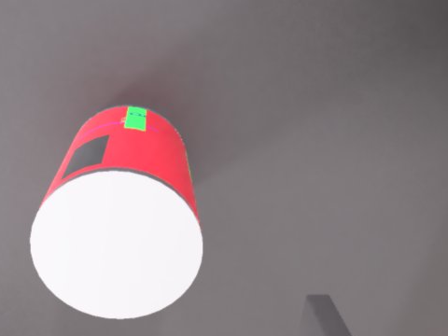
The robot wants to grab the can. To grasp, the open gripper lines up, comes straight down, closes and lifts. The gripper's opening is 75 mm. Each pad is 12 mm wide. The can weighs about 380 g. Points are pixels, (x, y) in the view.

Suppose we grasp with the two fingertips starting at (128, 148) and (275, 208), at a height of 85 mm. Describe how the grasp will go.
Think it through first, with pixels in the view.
Way in: a finger hits the can at (107, 179).
Answer: A finger hits the can on the way in.
